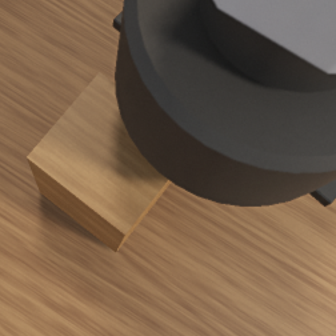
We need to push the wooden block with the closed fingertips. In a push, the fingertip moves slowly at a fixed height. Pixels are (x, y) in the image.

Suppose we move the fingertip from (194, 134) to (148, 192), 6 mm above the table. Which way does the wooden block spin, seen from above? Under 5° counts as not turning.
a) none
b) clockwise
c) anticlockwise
b
